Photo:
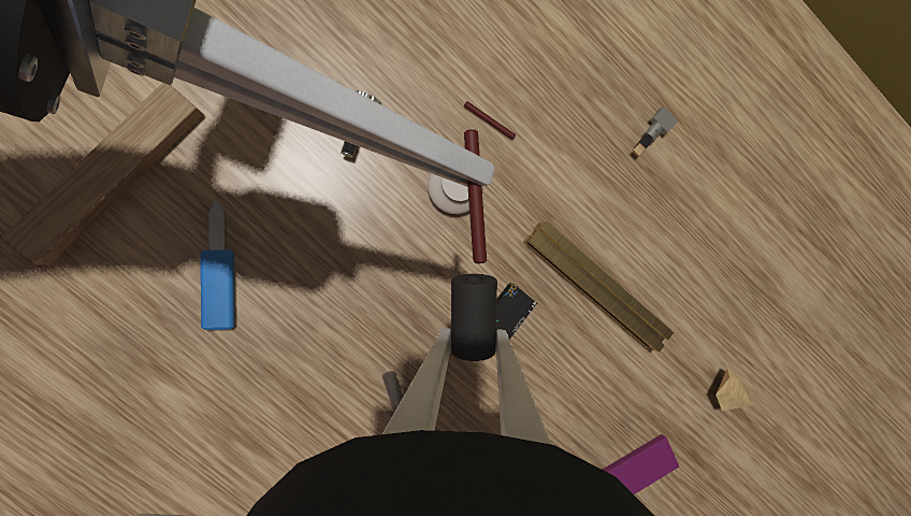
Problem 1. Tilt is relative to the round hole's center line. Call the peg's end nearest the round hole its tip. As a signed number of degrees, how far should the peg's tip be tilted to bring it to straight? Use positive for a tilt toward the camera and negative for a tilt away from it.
-5°
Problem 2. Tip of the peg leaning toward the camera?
Yes
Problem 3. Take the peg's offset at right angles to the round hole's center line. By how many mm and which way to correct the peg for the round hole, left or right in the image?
2.0 mm left
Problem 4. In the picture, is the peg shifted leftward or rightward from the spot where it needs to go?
It's shifted rightward.
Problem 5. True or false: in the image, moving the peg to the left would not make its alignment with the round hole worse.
True
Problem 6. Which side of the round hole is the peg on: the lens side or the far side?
the lens side
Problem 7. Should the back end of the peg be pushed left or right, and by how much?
Right, 5°
